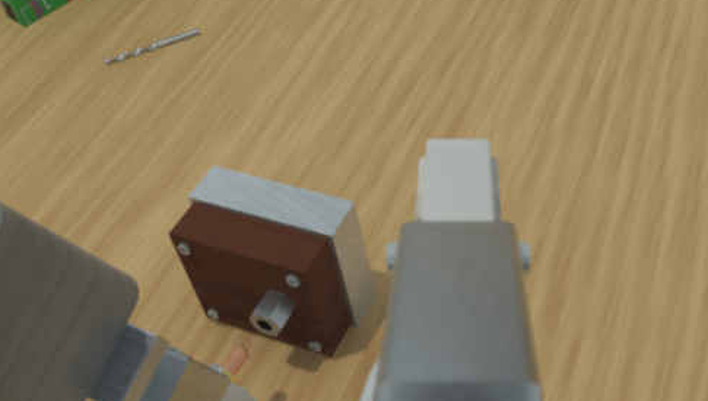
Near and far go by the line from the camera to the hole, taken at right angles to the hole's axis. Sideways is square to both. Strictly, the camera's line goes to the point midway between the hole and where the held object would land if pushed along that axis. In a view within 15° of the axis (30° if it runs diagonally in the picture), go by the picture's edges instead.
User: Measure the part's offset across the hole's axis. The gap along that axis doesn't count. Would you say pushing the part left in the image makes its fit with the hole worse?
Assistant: Yes
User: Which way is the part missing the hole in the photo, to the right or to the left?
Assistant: It's missing it to the left.
